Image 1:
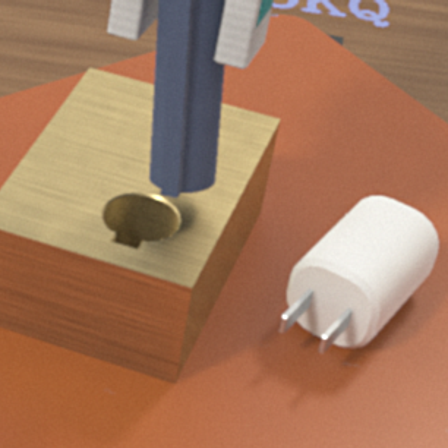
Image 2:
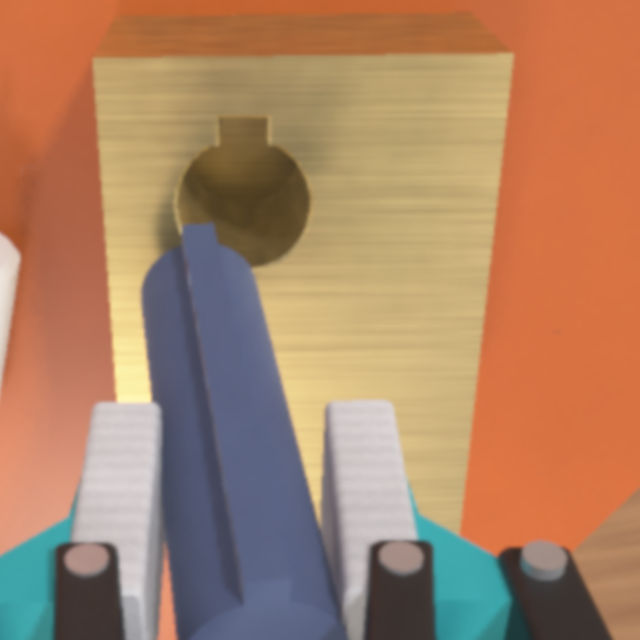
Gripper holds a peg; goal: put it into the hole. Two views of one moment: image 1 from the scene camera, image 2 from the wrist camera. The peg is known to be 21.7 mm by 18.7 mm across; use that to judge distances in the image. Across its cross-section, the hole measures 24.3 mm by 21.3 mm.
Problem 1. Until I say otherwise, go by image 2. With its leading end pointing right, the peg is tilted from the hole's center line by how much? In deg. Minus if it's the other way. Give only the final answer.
-7
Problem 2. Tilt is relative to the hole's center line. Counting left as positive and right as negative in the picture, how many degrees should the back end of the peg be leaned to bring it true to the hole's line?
7°
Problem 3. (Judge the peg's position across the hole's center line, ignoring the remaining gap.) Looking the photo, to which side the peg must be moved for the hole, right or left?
Right
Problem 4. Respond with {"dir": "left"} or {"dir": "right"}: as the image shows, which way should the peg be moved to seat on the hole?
{"dir": "right"}
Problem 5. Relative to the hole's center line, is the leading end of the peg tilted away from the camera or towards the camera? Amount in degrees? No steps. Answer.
9° towards
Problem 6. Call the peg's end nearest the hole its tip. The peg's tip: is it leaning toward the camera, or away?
toward
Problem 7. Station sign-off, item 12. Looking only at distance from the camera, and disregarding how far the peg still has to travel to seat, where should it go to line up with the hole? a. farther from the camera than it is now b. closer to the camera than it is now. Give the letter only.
b
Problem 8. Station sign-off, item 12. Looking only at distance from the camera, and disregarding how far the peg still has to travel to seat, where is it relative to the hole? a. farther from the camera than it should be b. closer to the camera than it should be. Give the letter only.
a
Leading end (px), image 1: [182, 178]
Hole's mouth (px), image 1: [141, 216]
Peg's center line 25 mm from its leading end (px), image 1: [187, 95]
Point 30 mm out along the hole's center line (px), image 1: [153, 128]
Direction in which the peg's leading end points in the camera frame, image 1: [0.00, 0.84, 0.54]
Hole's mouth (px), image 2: [243, 206]
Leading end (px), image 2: [199, 295]
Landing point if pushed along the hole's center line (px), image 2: [200, 276]
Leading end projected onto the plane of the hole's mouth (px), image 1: [178, 200]
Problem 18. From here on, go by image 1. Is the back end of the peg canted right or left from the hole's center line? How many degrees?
5° left
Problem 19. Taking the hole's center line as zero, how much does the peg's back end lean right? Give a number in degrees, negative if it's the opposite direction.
-5
